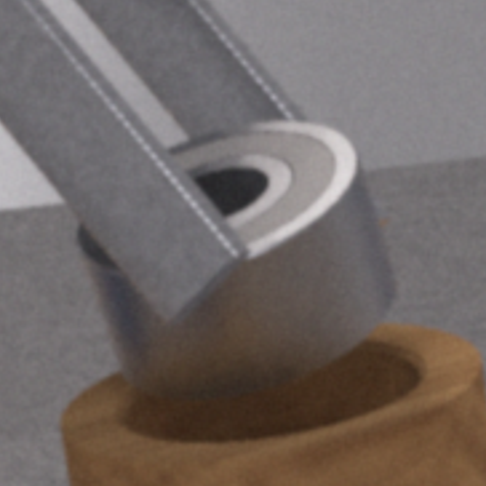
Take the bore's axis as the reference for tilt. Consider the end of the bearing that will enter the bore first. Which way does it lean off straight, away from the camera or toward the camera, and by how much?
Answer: Away from the camera, 12.2°
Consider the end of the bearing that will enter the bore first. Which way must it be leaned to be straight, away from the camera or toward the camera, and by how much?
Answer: Toward the camera, 12.2°
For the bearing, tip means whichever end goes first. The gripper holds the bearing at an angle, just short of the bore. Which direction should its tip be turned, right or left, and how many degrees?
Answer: Left, 8.7 degrees
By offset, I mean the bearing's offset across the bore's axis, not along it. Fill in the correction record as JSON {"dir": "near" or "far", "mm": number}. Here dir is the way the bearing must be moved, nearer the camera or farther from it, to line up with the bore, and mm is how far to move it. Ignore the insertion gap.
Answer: {"dir": "near", "mm": 5.8}
